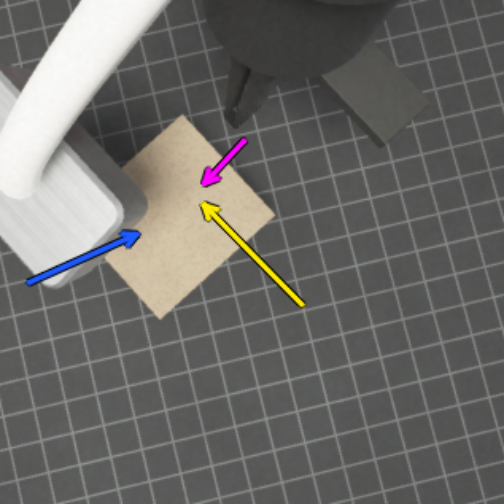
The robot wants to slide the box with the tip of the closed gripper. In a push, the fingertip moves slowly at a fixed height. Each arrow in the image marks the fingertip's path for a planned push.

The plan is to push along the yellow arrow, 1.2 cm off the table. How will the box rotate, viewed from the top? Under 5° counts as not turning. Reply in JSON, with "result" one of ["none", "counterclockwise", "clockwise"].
{"result": "counterclockwise"}
